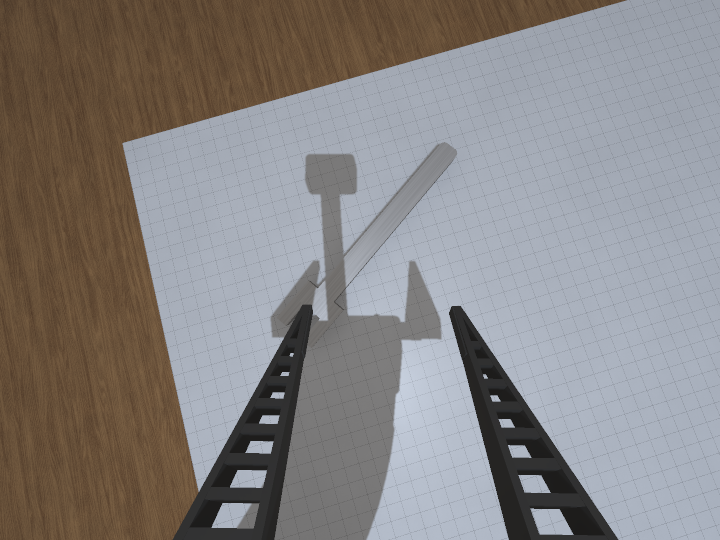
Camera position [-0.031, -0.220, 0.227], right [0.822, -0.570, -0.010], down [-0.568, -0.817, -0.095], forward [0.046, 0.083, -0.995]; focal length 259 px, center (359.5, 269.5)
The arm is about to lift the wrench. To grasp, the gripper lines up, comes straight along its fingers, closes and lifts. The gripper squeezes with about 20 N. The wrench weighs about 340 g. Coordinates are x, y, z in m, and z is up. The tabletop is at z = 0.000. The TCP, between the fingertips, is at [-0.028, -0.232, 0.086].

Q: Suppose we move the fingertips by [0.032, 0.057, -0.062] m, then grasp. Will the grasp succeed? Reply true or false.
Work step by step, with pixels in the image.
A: Open fingertips: [321, 222] and [413, 222]
Their height above the table: 0.024 m
Way in: clear.
Between the pads: nothing. They close 0.015 m to the side of it.
Answer: false
